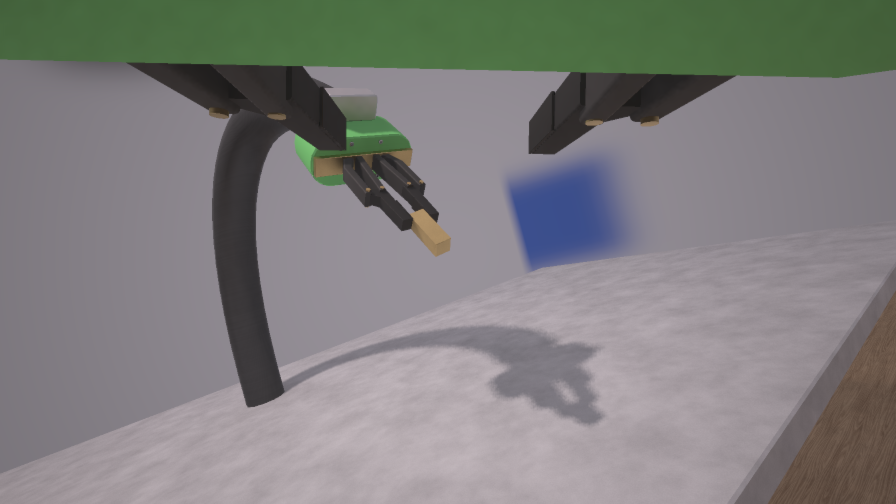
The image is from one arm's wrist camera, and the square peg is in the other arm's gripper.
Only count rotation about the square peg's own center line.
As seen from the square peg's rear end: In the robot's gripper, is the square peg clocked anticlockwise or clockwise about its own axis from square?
Clockwise
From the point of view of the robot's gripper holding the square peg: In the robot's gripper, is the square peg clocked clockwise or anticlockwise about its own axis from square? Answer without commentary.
Clockwise
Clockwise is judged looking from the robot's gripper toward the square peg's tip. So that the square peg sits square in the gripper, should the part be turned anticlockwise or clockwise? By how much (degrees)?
Anticlockwise, 12°
